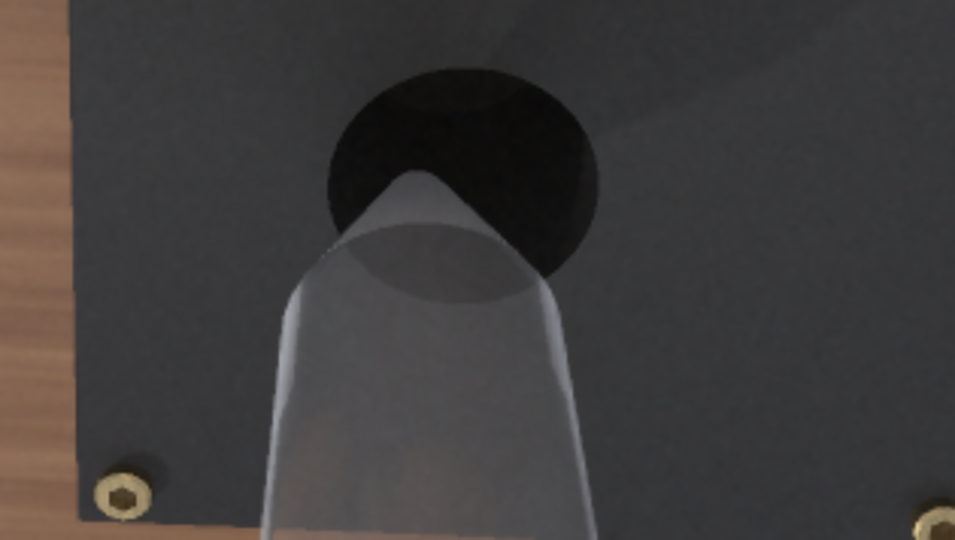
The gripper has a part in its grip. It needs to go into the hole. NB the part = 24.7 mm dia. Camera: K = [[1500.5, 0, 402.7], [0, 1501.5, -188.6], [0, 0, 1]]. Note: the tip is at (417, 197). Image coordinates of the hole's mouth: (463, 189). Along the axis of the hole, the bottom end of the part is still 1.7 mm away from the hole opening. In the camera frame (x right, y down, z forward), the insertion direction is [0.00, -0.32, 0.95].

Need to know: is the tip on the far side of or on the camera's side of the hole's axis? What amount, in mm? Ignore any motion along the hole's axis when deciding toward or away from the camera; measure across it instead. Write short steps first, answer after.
Tip at (417, 197), hole at (463, 189)
Gap along the axis ≈ 1.7 mm
Pushed straight in, it lands at (416, 187)
Its miss has a component of 3.6 px towards the camera
Scale that way ≈ 8.44 px/mm
Offset = 3.6 / 8.44 = 0.4 mm
Answer: camera's side, 0.4 mm
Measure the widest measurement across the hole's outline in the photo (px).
272 px
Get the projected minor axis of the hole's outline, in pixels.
235 px
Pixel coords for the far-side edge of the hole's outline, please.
(468, 303)
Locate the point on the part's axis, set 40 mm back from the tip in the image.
(426, 496)
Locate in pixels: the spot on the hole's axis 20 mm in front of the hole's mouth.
(472, 312)
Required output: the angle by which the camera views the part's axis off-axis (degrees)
34 degrees
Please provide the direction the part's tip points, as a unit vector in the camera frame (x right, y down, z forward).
[-0.01, -0.33, 0.94]
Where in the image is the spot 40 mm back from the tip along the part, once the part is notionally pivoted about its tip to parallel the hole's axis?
(423, 490)
